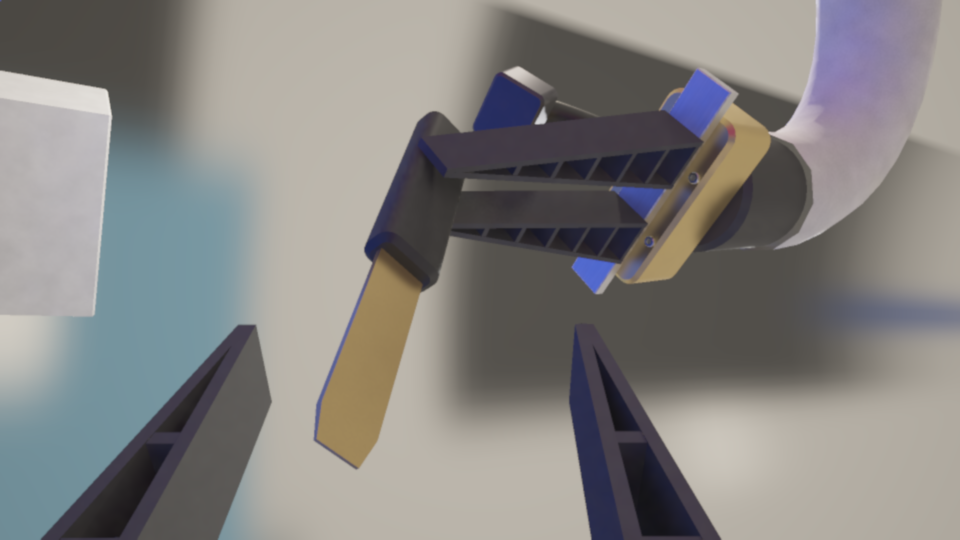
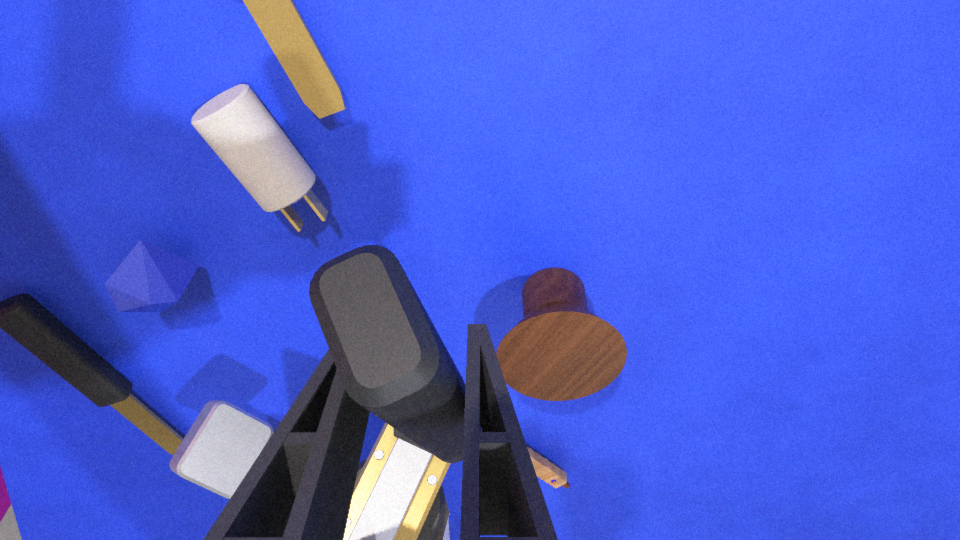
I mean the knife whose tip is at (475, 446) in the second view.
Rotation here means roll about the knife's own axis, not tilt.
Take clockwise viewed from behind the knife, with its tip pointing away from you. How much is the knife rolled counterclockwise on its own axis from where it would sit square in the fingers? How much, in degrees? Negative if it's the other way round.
25.0
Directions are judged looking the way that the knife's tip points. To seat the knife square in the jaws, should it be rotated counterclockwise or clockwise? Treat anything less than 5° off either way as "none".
clockwise
